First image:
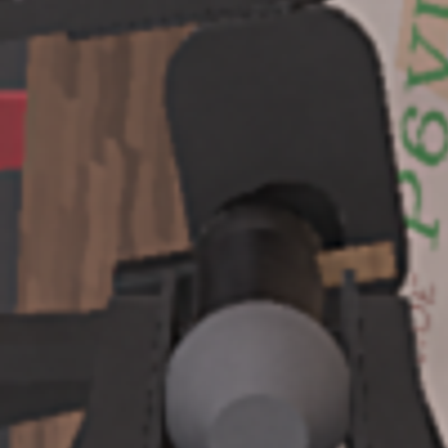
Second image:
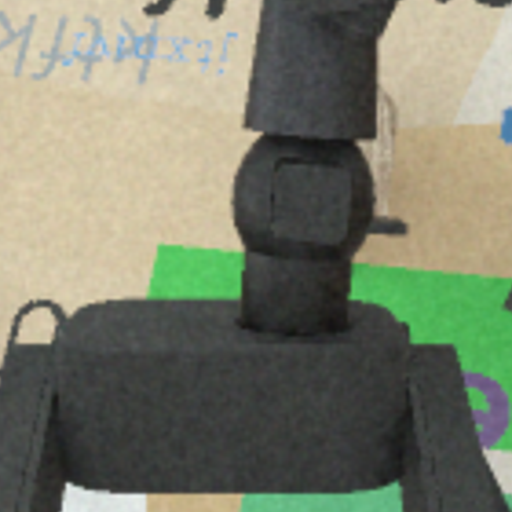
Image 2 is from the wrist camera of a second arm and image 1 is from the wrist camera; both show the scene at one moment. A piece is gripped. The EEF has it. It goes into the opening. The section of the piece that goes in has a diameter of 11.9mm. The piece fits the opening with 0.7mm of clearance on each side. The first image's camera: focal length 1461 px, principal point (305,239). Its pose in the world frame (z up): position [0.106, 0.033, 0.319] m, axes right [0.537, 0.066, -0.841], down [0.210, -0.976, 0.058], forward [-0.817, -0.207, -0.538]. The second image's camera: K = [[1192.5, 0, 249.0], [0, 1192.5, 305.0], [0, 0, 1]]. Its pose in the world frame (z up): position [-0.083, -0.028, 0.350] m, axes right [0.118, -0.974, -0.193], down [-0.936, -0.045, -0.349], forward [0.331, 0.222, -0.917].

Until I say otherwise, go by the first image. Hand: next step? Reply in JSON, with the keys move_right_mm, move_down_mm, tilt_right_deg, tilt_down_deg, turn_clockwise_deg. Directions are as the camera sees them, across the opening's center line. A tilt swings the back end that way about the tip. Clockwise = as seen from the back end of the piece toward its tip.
{"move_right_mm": 3.8, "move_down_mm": 0.2, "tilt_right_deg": -1, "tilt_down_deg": -4, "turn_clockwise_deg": 0}
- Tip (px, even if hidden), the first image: (257,238)
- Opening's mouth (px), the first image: (288,238)
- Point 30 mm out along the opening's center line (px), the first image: (290,300)
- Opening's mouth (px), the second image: (298,321)
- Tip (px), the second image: (292,323)
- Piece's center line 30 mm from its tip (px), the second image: (317,44)
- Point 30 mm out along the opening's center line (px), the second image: (300,50)
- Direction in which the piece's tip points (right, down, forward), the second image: [-0.08, 0.98, 0.19]
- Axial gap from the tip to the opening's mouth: 1 mm
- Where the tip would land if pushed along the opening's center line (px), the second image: (292,328)
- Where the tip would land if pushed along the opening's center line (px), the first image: (257,237)
